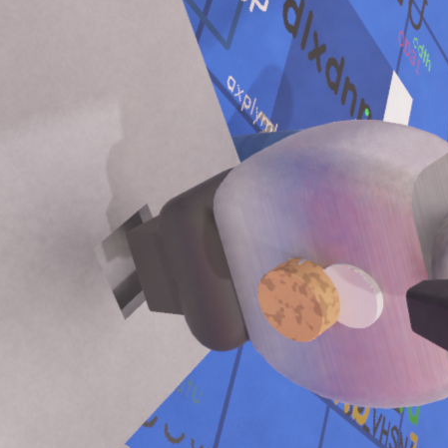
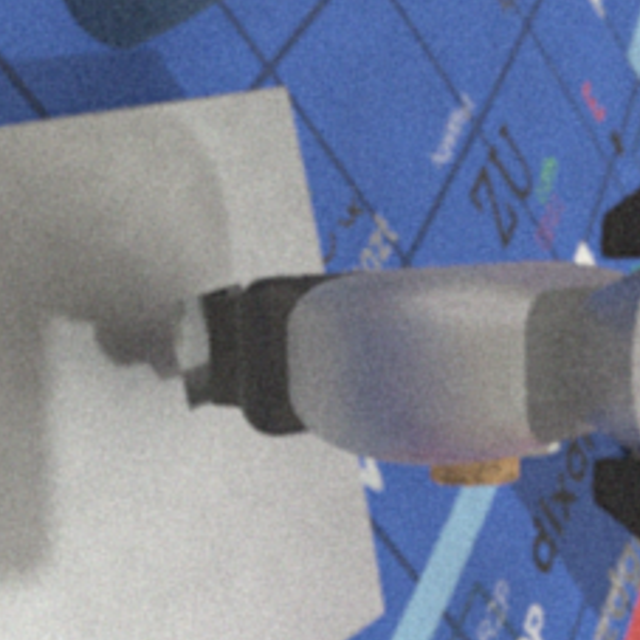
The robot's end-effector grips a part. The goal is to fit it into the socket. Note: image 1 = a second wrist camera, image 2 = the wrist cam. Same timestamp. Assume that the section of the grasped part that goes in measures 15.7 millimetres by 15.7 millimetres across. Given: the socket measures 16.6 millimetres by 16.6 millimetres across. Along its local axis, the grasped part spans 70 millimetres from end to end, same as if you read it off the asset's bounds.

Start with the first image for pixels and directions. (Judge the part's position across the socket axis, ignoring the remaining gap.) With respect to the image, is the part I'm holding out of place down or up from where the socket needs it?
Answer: up
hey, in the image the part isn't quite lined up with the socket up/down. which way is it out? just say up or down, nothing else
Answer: up
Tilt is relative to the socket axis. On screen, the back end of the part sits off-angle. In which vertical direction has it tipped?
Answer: Up
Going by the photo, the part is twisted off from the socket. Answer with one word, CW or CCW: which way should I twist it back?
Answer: CCW
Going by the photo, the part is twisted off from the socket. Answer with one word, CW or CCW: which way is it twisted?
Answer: CW
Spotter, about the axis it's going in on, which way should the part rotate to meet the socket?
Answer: Counterclockwise
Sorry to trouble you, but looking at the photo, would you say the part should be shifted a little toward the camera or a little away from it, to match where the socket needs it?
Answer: away
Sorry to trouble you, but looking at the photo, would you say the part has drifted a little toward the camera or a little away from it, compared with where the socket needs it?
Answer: toward
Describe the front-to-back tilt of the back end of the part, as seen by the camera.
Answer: Leaning toward the camera
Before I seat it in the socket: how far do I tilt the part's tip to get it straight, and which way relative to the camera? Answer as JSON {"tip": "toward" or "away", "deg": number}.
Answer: {"tip": "toward", "deg": 4}
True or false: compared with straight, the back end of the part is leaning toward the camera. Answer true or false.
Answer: true
